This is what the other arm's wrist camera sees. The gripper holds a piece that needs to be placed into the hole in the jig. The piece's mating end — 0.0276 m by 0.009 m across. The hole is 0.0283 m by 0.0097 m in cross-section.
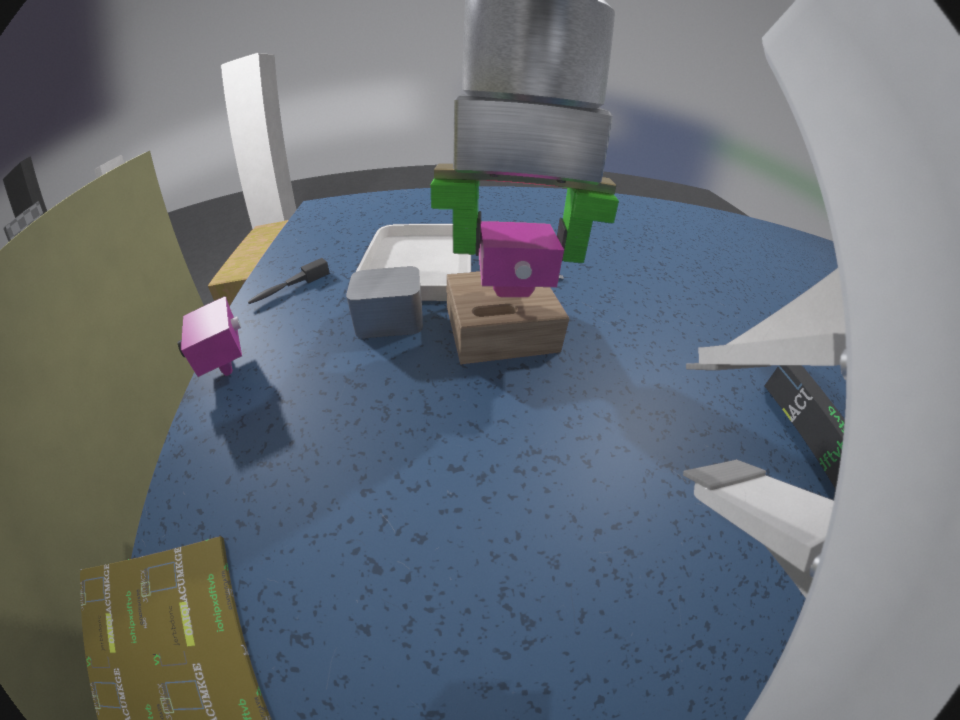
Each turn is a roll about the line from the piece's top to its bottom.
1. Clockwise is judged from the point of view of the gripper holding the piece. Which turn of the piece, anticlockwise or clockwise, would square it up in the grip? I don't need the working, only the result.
clockwise

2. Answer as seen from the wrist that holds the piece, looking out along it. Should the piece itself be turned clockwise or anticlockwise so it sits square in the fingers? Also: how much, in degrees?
5.7° clockwise
